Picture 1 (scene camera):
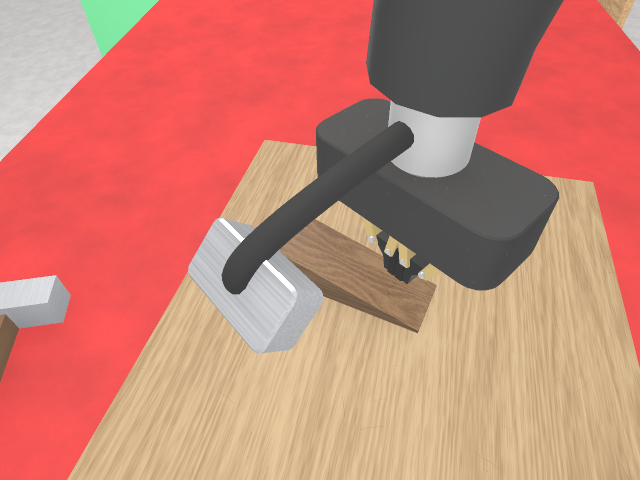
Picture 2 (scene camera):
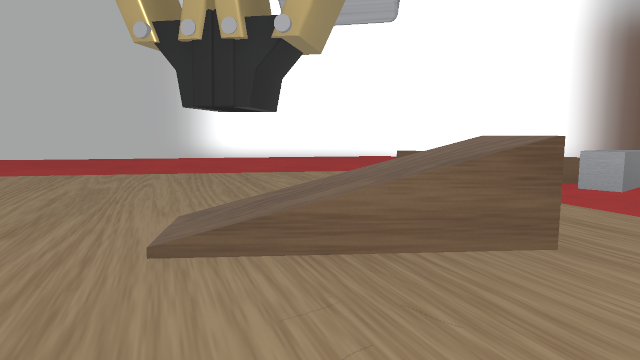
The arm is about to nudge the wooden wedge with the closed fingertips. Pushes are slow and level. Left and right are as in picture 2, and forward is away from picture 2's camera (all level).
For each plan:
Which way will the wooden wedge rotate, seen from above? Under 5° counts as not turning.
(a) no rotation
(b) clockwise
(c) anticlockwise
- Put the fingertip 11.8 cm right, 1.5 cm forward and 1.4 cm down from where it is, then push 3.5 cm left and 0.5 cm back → a
